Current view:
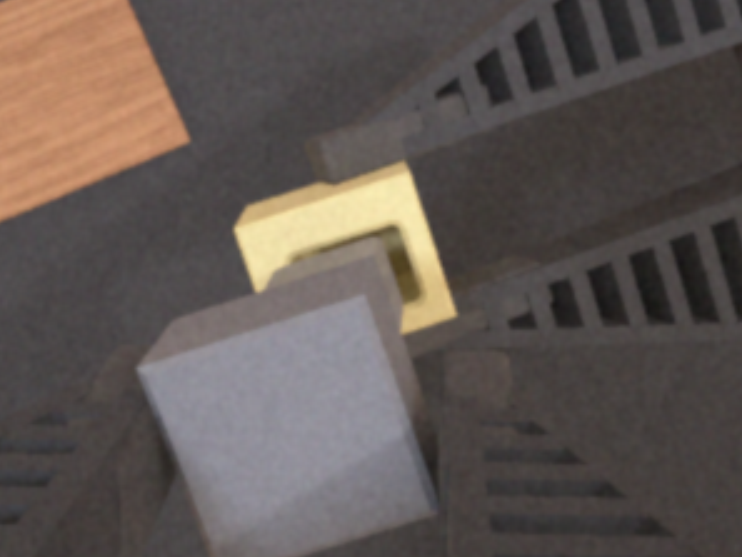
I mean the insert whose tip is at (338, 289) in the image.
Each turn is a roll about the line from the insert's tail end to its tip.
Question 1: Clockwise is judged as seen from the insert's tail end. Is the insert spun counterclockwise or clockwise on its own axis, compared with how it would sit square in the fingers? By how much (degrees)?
20° counterclockwise
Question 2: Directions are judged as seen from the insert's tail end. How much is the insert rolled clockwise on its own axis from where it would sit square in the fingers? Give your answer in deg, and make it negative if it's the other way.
-20
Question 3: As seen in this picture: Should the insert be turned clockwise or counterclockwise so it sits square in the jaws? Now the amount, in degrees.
20° clockwise
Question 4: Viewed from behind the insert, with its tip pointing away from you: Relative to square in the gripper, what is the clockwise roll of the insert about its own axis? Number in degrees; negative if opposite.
-20
